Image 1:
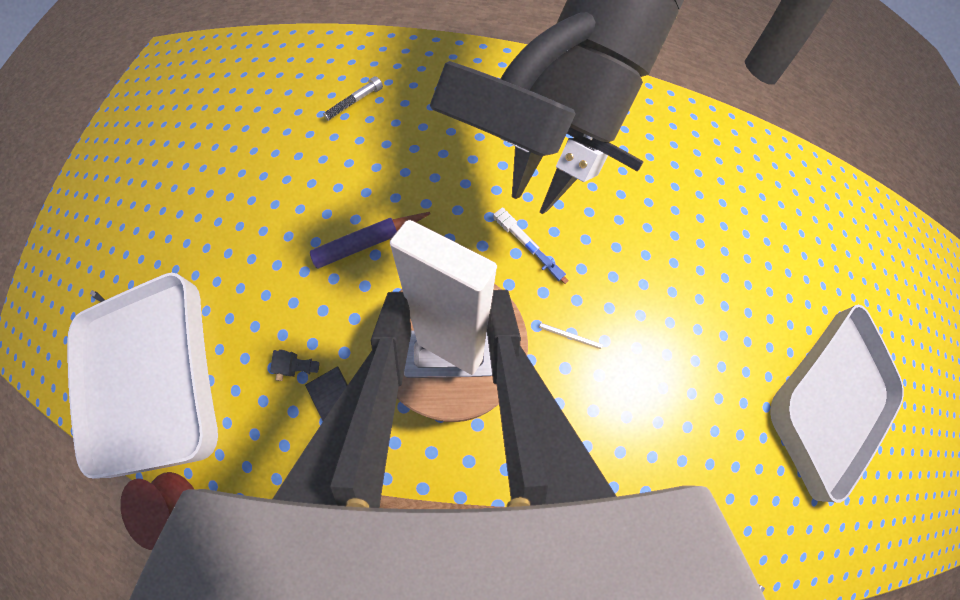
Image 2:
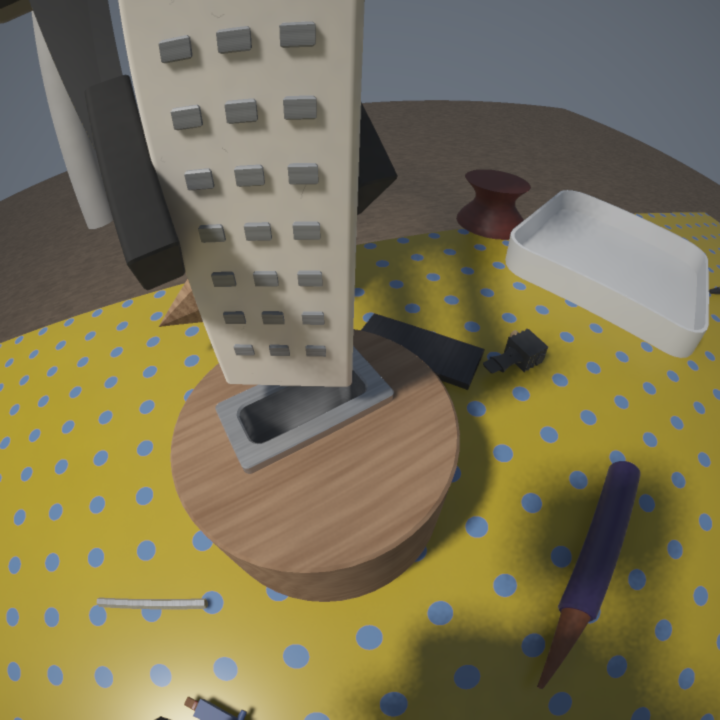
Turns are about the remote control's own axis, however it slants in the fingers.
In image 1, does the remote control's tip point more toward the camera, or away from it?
Away
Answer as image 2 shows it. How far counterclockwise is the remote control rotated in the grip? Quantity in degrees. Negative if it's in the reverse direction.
-32
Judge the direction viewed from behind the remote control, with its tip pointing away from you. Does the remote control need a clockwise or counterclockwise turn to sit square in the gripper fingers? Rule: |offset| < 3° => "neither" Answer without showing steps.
Counterclockwise
